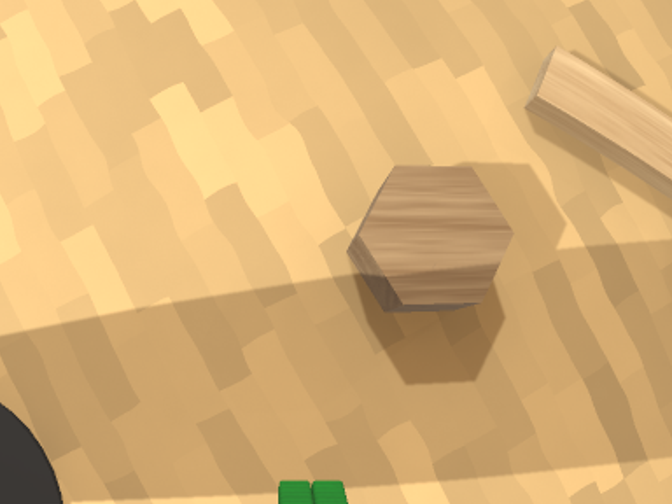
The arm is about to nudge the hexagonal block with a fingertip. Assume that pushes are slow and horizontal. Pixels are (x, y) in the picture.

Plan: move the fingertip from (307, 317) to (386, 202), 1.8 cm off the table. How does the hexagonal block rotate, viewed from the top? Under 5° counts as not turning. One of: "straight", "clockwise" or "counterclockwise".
clockwise
